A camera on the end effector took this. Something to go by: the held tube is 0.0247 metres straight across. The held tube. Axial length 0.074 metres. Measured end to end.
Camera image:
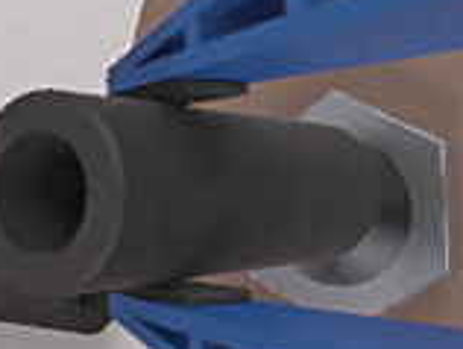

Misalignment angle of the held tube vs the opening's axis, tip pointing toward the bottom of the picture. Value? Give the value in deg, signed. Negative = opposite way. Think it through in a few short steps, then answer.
Tip at [315, 192]
50 mm back along its center line: [154, 193]
If it were straight, that would be at [167, 194]
The difference has a component of 2.2 px toward the top of the picture
At about 7.3 px/mm, that's 2.2 / 7.3 = 0.3 mm
Its tail end leans asin(0.3 / 50) = 0° that way
So: 0

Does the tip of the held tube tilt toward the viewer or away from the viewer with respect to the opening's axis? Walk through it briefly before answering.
Tip at [315, 192]
50 mm back along its center line: [154, 193]
If it were straight, that would be at [167, 194]
The difference has a component of 13.3 px away from the viewer
At about 6.14 px/mm, that's 13.3 / 6.14 = 2.2 mm
Its tail end leans asin(2.2 / 50) = 3° that way, so its tip points toward the viewer
So: Toward

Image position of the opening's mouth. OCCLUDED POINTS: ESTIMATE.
[338, 212]

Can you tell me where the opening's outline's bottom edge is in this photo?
[340, 286]

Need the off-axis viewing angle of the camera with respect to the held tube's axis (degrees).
26°

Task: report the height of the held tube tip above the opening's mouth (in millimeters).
8.6 mm

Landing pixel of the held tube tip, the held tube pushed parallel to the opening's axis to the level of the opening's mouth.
[334, 192]

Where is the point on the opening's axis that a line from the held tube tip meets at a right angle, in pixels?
[319, 213]

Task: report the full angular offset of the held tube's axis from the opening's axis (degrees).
3°
